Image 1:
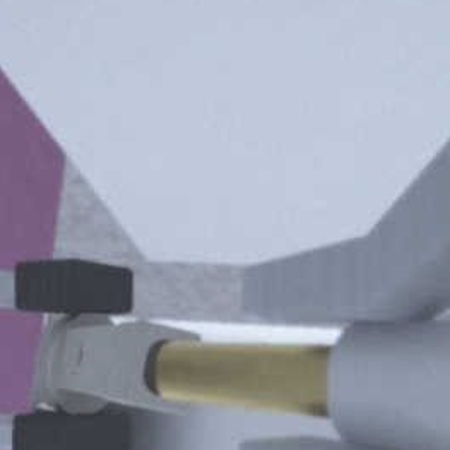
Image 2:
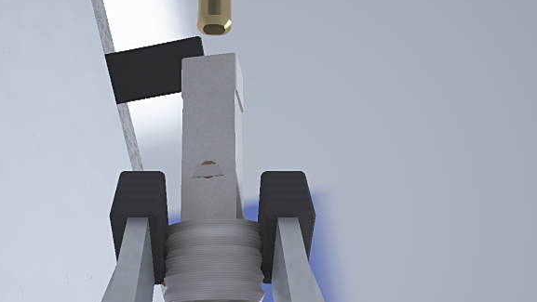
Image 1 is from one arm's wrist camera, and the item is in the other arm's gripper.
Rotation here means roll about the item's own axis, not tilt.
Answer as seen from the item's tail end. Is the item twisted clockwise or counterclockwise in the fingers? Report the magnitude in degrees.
counterclockwise, 11 degrees
